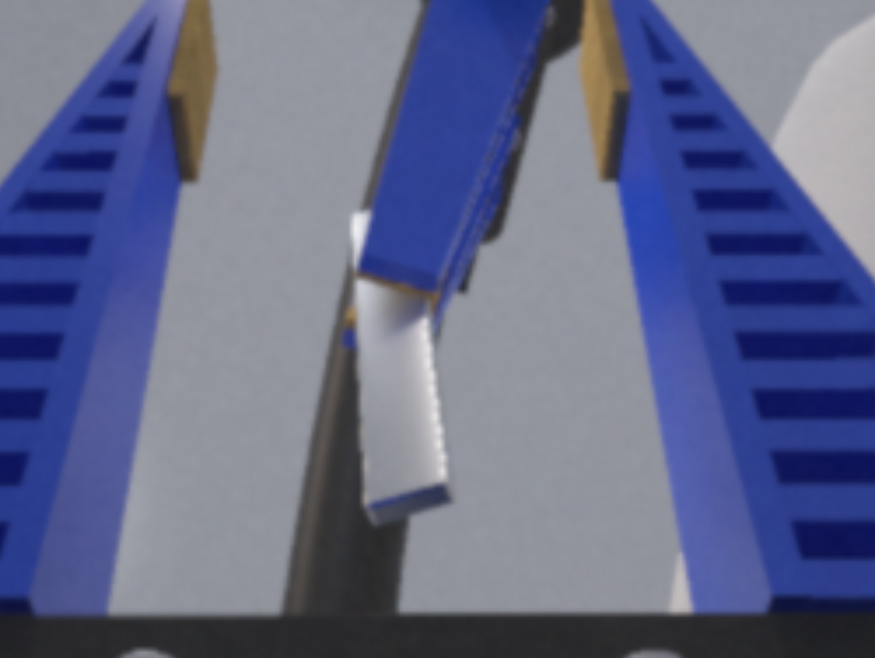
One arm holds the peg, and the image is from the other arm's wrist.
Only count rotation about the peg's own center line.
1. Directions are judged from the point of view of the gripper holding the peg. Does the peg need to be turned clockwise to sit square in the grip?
No

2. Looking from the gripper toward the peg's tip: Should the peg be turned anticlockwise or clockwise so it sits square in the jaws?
Anticlockwise

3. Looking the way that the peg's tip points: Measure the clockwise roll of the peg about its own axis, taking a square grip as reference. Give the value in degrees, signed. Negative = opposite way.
+27.5

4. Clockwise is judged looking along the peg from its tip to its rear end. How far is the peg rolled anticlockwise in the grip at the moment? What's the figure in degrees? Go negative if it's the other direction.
+27.5
